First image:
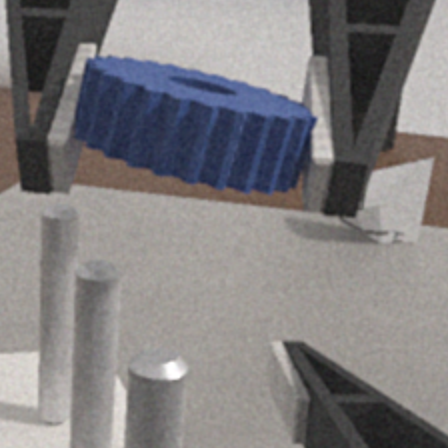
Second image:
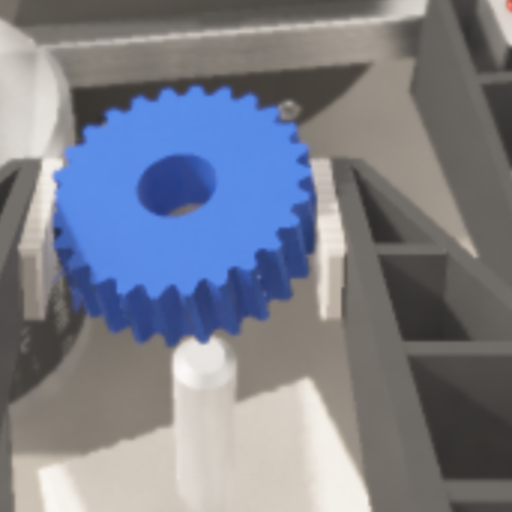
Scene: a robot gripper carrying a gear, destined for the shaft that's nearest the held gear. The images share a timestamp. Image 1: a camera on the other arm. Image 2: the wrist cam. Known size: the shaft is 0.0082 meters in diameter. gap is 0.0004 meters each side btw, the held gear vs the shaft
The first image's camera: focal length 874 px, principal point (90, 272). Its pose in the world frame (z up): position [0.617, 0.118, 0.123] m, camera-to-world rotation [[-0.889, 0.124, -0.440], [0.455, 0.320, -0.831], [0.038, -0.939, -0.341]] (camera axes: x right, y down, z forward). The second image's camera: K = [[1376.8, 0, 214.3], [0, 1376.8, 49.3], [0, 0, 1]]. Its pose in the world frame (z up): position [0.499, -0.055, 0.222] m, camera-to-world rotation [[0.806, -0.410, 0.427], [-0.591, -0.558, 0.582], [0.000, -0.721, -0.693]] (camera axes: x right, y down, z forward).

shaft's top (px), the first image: (158, 356)
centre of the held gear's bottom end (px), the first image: (183, 154)
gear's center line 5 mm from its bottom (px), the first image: (193, 116)
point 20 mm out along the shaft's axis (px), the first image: (168, 215)
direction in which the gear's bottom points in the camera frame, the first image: [-0.21, 0.91, 0.36]
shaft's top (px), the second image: (204, 355)
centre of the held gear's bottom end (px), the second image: (192, 235)
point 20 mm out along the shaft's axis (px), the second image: (203, 260)
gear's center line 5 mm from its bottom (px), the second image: (183, 207)
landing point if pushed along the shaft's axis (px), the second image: (194, 371)
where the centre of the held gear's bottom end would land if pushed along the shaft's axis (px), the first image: (169, 349)
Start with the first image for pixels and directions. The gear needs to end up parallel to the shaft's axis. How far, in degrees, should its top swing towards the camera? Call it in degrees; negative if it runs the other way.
0
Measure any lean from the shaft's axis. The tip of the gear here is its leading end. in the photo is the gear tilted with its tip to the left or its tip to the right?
left
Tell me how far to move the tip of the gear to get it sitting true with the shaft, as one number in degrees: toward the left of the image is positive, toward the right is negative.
-10°
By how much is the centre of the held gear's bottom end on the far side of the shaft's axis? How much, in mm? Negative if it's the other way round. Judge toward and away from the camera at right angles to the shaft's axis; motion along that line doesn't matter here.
2.2
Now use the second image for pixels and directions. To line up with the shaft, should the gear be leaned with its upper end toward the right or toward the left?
Its upper end should be leaned toward the right.
